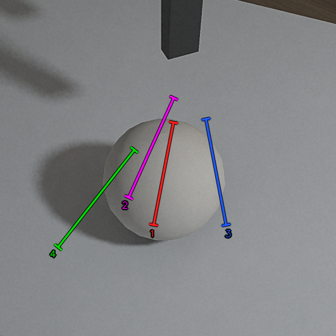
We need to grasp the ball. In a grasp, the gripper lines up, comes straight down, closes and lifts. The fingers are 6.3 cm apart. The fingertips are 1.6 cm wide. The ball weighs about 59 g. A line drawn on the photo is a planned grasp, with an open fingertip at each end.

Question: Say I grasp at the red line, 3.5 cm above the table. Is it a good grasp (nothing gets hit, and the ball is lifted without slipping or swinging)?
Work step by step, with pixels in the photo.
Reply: Open fingertips: (153, 224) and (173, 122)
Way in: clear.
The fingers overlap it by 2.2 cm from their tips.
Width at the pads: 5.5 cm
Once gripped, the pads press on it about 10° from head-on.
Weight: about 59 g
Center of mass: (164, 179), 0.1 cm horizontally from the middle of where it's gripped
The pads can hold that.
Answer: Yes
